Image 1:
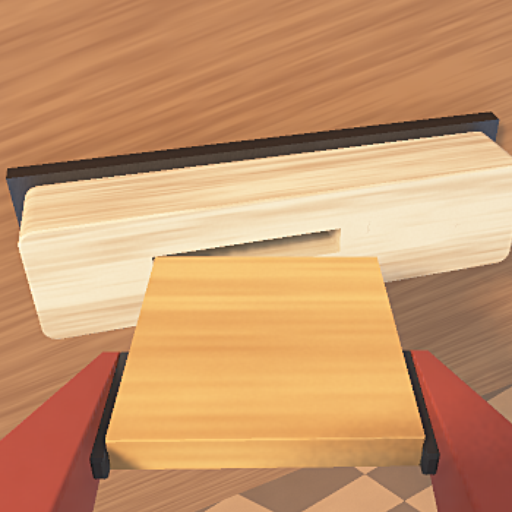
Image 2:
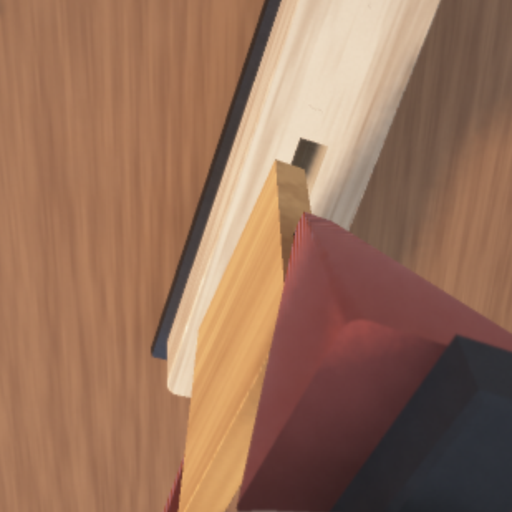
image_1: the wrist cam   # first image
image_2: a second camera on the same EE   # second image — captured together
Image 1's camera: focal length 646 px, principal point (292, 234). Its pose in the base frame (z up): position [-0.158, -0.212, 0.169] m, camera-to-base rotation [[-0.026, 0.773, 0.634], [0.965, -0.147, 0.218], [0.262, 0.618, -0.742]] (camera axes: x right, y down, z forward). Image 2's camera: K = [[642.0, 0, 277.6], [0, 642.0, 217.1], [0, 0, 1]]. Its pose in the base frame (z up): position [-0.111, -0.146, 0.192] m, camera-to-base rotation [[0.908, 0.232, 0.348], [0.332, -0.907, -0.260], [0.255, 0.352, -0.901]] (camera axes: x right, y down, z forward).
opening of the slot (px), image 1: (250, 254)
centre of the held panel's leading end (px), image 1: (266, 268)
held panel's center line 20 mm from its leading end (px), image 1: (266, 331)
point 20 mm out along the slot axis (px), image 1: (269, 306)
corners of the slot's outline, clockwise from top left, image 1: (151, 257), (340, 228), (339, 252), (155, 281)
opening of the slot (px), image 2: (281, 230)
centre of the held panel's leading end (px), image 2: (247, 254)
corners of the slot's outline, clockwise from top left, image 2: (300, 137), (328, 146), (264, 316), (237, 309)
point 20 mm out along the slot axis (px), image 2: (296, 263)
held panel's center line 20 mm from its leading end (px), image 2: (246, 317)
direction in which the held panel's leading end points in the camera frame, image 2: [-0.03, -0.51, 0.86]
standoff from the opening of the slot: 21.1 mm
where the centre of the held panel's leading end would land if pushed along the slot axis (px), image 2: (237, 220)
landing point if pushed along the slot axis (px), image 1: (245, 216)
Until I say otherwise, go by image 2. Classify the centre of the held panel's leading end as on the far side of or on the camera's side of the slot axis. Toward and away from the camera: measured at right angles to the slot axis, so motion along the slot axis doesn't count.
camera's side
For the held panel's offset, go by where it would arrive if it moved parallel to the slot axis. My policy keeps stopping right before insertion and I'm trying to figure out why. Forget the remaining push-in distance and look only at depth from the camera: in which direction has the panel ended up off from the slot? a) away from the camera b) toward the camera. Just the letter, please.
b
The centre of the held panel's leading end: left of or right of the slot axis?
left
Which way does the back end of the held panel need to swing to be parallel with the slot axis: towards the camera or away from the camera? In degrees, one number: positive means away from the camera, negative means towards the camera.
-9
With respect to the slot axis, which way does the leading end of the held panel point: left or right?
right
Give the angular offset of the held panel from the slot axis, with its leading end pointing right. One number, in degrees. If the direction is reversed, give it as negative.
10
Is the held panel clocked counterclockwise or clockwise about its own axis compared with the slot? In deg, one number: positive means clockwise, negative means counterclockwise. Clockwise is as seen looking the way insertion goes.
2
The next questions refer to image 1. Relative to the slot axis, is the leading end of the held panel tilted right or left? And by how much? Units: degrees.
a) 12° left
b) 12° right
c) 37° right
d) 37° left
b
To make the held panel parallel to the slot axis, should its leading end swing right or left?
left
